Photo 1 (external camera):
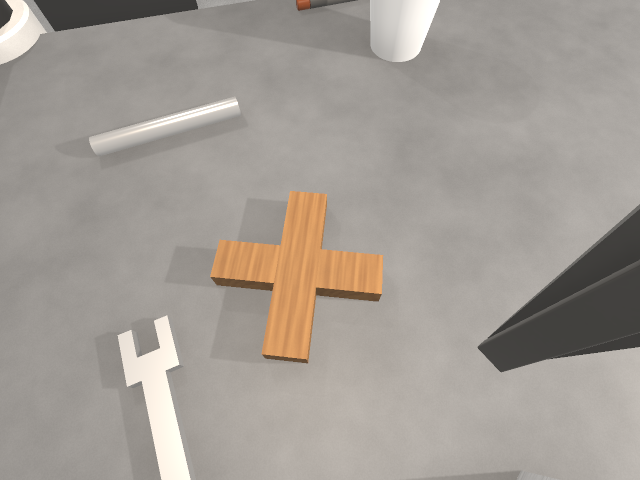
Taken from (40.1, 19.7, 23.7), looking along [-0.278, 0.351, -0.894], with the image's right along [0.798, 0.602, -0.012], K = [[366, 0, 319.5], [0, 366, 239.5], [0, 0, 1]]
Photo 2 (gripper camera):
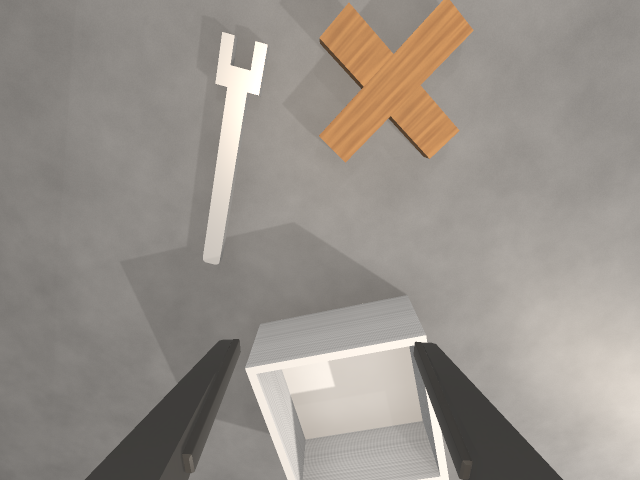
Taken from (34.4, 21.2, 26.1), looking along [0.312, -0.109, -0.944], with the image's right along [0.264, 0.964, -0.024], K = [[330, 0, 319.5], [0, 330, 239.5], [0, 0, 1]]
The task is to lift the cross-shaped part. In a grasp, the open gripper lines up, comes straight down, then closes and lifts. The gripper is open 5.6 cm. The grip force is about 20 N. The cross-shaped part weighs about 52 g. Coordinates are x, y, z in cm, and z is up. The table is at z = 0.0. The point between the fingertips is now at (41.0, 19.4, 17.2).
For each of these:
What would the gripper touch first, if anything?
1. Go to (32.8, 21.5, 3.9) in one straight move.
Nothing
